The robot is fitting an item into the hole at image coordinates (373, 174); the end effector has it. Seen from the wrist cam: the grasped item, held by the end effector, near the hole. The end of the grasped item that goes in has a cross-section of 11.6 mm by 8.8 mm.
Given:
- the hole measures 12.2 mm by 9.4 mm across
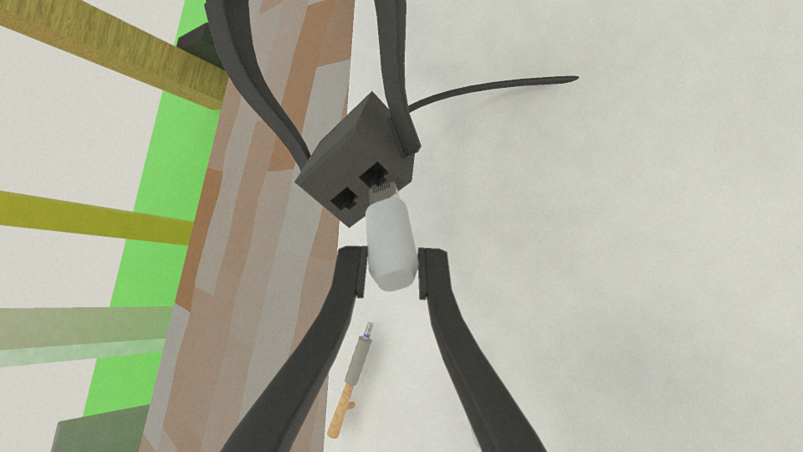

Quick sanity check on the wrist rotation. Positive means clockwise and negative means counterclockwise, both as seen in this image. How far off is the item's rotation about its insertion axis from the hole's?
24°
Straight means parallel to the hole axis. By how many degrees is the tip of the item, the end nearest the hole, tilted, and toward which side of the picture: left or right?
11° to the left
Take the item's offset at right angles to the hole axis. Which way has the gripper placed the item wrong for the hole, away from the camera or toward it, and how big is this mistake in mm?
Away from the camera, 3.6 mm.
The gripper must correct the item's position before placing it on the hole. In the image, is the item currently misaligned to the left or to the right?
To the right
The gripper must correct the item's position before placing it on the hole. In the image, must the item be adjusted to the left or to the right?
To the left
